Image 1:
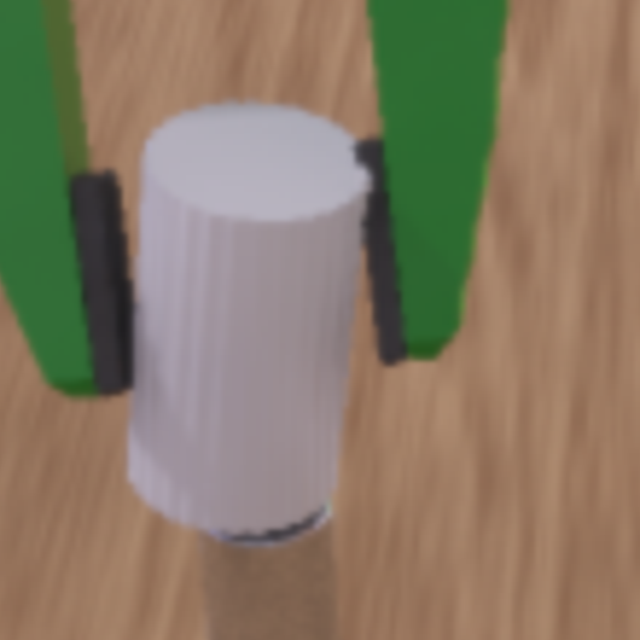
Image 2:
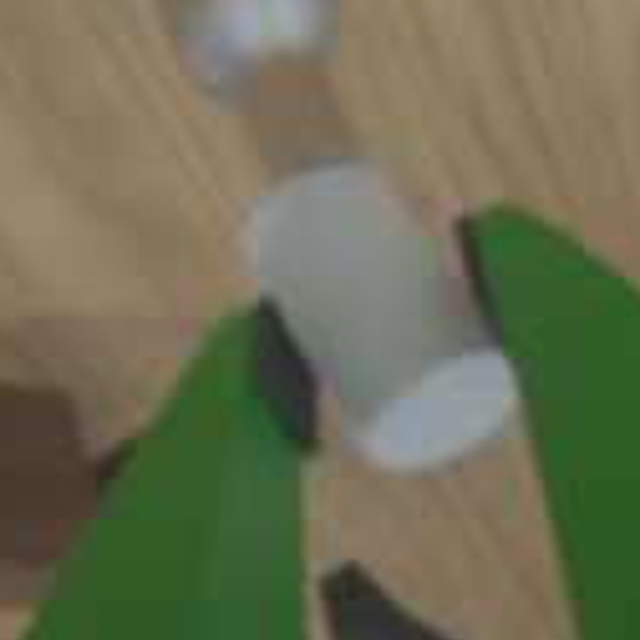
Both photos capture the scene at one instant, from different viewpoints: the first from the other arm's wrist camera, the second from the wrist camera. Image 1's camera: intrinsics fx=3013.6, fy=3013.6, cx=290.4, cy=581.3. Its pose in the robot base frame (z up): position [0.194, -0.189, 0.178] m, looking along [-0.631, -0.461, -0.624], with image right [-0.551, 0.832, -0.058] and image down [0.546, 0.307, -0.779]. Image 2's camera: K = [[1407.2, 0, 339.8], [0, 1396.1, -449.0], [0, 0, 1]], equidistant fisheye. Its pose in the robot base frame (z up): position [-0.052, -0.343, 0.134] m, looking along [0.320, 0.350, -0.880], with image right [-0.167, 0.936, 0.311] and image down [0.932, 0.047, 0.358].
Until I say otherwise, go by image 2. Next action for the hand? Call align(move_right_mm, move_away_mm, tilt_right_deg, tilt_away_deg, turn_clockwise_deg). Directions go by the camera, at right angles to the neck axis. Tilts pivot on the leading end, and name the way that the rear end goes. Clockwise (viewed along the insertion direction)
align(2.1, -0.3, -8, 1, 0)
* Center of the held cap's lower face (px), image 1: x=232, y=469
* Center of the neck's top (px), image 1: x=263, y=501
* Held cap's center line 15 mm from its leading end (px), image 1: x=245, y=301
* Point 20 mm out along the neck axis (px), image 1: x=245, y=276
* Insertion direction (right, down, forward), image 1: [0.06, 0.78, 0.62]
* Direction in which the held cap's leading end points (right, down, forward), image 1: [-0.08, 0.77, 0.63]
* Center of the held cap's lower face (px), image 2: x=316, y=221
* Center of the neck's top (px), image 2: x=326, y=190
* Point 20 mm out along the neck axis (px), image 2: x=394, y=339
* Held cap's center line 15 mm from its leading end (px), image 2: x=385, y=323
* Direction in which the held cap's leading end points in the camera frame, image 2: [-0.43, -0.30, 0.85]
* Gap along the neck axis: 3 mm
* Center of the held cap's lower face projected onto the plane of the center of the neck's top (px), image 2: x=307, y=199
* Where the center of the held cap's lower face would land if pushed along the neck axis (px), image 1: x=235, y=502
